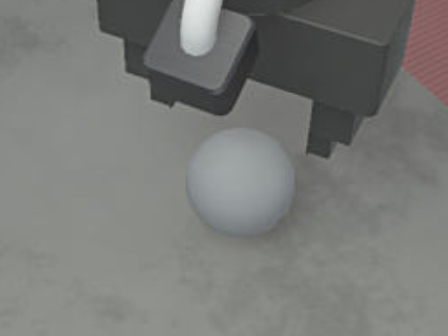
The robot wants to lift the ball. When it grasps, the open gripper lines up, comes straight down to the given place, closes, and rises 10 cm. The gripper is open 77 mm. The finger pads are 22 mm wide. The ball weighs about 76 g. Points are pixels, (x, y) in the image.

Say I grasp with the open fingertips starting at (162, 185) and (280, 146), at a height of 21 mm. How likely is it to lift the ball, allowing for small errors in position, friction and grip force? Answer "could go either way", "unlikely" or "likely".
could go either way
